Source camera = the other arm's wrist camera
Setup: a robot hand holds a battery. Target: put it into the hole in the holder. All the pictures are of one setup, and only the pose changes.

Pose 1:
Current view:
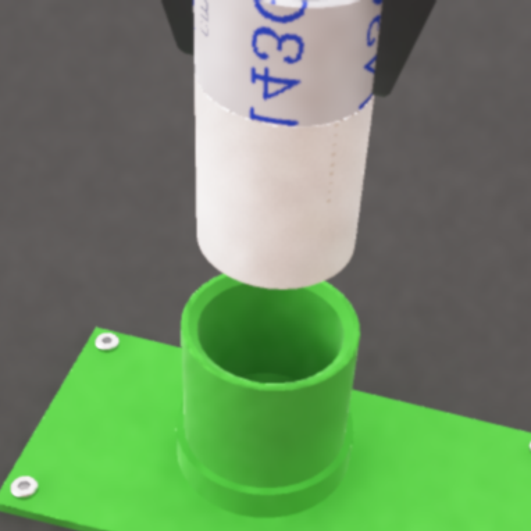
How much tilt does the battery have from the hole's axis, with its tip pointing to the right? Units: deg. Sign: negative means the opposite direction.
0
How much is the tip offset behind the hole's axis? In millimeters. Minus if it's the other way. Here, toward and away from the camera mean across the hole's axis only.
0.0

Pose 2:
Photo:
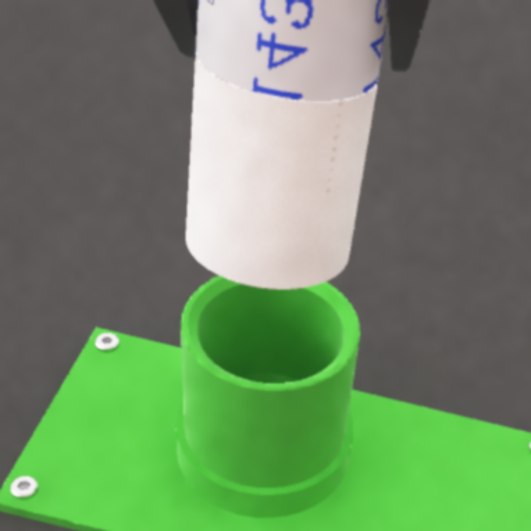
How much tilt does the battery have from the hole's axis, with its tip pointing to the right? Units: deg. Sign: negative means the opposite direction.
-3
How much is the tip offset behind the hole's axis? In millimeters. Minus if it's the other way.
-7.3

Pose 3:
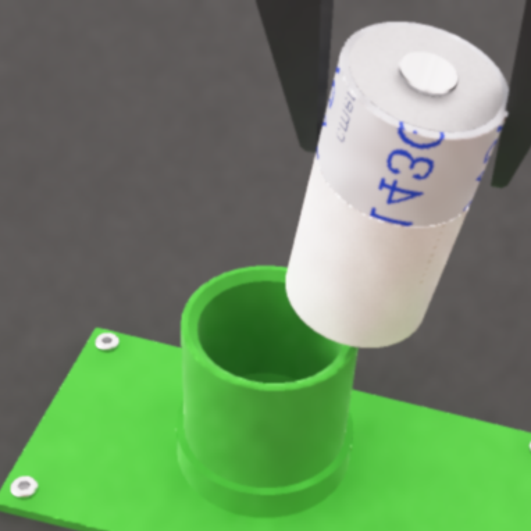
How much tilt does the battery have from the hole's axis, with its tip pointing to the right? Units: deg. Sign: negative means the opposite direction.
-7
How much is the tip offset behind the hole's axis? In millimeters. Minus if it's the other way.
6.9

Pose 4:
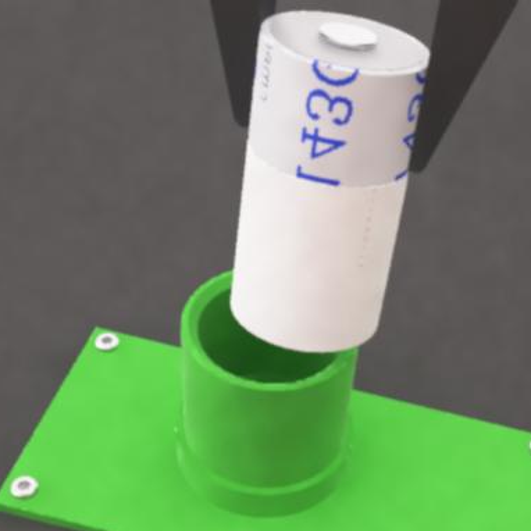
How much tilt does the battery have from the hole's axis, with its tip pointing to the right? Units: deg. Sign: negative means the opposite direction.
-3
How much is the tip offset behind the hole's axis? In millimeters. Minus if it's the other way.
-2.2
